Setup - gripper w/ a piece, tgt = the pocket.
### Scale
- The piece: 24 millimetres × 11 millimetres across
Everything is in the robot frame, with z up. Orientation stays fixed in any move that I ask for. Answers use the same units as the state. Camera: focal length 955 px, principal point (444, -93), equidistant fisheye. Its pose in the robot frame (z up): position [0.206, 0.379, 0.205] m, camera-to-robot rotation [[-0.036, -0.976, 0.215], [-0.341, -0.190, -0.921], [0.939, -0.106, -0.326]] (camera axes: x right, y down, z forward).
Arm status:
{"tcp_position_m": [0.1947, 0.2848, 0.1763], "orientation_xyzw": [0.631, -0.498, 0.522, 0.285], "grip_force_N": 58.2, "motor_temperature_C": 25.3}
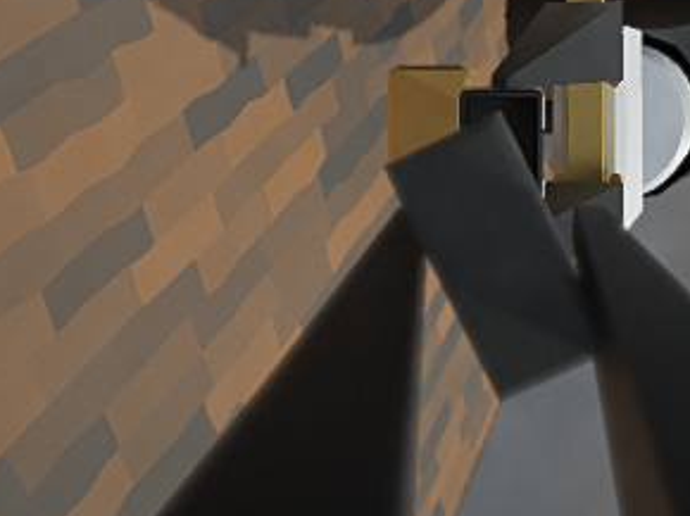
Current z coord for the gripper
0.1763 m
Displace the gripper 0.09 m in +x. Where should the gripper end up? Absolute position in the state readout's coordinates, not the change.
[0.2847, 0.2848, 0.1763]
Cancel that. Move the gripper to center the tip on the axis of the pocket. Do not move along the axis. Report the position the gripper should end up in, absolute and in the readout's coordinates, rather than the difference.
[0.1968, 0.2848, 0.1763]
